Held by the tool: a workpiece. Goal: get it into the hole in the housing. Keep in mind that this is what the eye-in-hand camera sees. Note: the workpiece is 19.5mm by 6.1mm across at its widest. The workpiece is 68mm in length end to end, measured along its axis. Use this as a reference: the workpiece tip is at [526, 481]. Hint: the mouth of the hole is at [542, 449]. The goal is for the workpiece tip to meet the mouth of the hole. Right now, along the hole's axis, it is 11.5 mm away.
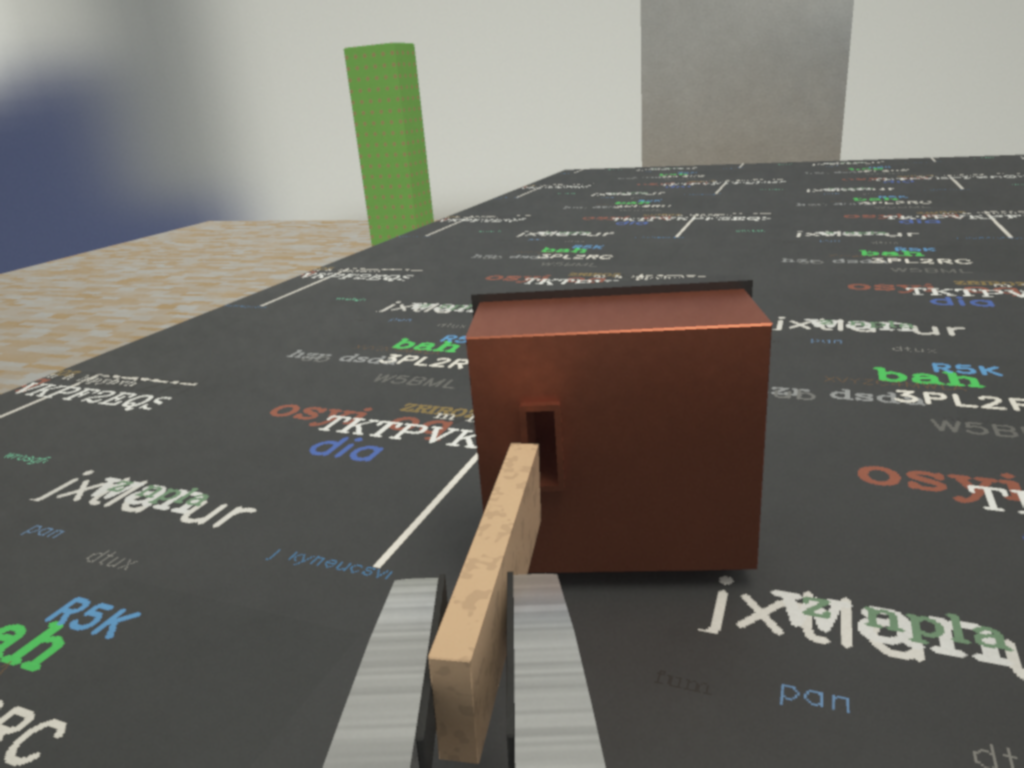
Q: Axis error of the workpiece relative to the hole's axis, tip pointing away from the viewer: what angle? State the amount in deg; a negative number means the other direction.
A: -1
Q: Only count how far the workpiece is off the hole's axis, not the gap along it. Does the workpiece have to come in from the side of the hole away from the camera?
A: Yes
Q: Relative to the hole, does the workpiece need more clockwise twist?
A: No.
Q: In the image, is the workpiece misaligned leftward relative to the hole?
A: Yes
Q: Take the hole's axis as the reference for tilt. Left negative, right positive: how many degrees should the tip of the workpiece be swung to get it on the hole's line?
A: -6°
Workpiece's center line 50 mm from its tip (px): [479, 630]
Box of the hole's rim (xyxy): [525, 410, 558, 486]
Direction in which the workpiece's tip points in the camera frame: [0.17, -0.37, 0.91]
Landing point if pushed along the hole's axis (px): [529, 458]
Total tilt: 6°
